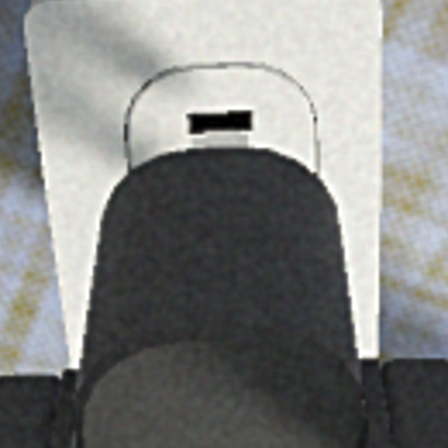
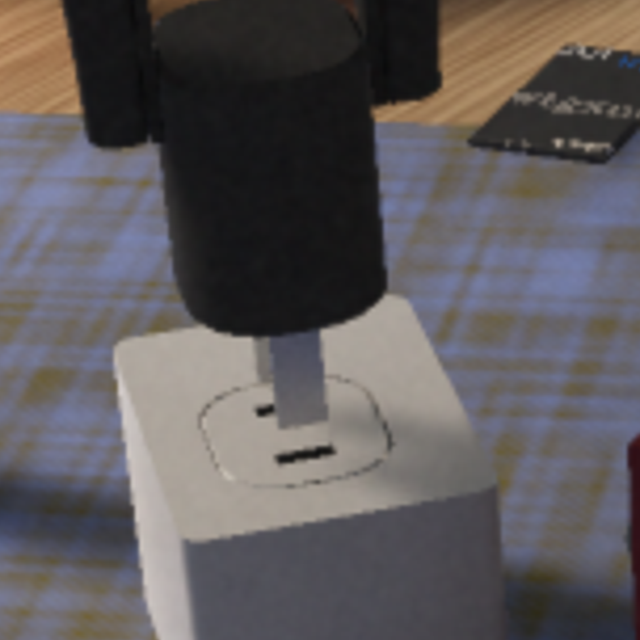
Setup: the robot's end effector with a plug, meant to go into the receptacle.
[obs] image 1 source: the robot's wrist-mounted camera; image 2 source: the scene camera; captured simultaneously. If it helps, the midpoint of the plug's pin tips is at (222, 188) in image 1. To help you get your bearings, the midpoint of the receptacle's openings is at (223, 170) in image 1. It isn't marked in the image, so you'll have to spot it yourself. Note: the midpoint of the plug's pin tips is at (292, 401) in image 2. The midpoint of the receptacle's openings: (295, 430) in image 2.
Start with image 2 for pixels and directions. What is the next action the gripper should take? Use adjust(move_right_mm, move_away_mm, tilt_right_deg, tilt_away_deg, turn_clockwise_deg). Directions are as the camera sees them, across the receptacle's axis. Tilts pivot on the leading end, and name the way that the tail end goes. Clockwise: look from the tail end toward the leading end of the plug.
adjust(0.0, 0.0, 0, 0, 0)

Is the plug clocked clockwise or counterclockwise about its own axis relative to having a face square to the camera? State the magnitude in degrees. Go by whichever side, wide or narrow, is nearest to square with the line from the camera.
counterclockwise, 9 deg
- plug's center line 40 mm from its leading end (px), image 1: (222, 411)
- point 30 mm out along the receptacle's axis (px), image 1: (222, 317)
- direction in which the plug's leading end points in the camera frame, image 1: [-0.01, -0.61, 0.79]
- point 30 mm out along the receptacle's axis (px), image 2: (272, 208)
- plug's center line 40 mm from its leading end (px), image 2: (261, 96)
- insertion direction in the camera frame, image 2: [0.07, 0.80, 0.60]
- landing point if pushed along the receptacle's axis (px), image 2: (295, 430)
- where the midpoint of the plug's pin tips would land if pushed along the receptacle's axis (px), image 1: (222, 171)
